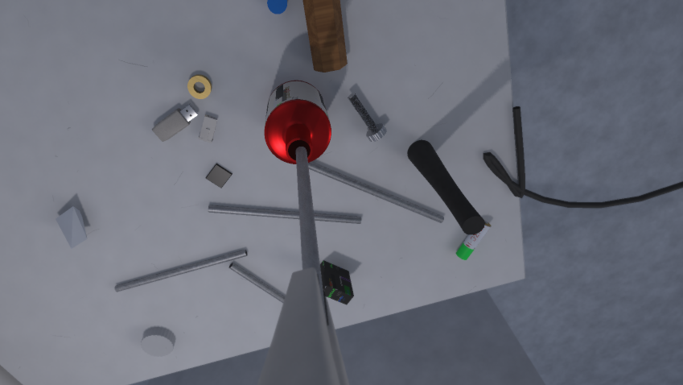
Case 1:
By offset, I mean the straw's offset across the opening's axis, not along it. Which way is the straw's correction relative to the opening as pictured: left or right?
Left
